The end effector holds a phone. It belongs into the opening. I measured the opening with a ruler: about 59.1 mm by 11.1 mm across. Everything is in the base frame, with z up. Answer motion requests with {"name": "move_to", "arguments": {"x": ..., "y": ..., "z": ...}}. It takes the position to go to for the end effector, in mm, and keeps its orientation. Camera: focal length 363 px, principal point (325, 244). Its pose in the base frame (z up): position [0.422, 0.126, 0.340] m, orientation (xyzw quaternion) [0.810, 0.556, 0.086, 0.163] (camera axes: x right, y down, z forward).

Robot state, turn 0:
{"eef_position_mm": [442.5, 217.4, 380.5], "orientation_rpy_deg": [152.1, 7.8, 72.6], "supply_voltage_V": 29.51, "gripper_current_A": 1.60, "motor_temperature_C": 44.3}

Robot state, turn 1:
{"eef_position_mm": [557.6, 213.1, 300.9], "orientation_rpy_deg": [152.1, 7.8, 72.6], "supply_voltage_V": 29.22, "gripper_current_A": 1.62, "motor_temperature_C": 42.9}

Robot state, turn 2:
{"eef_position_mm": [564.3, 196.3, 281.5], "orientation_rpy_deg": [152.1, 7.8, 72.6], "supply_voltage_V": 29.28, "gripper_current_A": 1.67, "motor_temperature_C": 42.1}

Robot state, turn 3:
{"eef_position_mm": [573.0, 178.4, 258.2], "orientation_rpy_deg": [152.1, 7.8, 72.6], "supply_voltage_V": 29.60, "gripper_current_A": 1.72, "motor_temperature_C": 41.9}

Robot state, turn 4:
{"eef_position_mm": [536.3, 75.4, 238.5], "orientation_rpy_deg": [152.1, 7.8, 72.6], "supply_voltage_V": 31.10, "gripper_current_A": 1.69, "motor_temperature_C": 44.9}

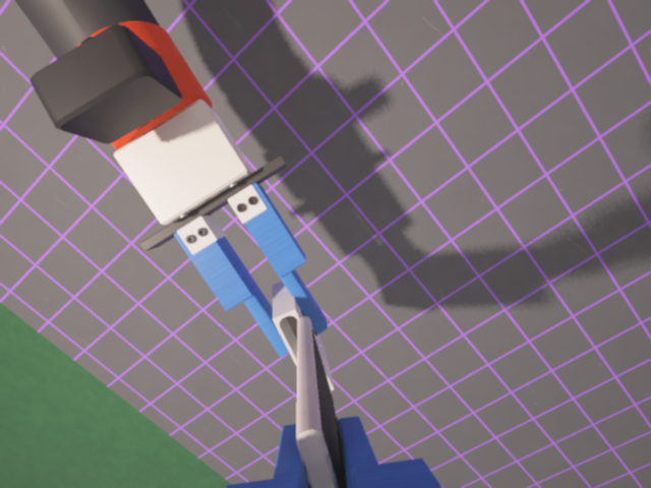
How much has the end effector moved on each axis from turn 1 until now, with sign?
[-21.3, -137.7, -62.4]
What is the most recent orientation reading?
[152.1, 7.8, 72.6]
